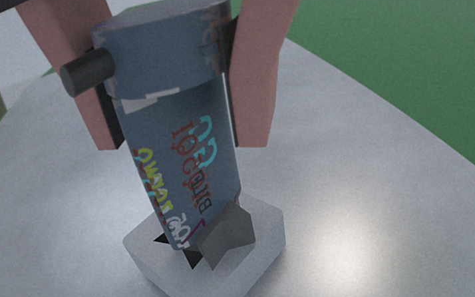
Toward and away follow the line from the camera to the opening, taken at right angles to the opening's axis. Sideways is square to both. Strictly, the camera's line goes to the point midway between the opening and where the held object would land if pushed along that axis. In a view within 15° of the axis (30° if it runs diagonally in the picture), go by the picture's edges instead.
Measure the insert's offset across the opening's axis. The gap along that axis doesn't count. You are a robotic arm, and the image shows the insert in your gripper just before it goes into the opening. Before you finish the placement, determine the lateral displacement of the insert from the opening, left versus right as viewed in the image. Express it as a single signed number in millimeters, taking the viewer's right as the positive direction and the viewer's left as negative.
+3.9 mm
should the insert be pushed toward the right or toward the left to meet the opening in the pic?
toward the left
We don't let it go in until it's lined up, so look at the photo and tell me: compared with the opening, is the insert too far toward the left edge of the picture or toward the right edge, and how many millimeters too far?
Toward the right edge, 3.9 mm
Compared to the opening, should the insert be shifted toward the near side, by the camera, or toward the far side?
Toward the far side, 5.9 mm.
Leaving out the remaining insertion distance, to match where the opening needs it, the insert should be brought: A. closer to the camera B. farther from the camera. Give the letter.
B
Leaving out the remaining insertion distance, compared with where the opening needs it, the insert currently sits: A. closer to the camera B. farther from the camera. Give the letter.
A
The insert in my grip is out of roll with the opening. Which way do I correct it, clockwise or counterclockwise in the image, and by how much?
Clockwise, by 2.5°.
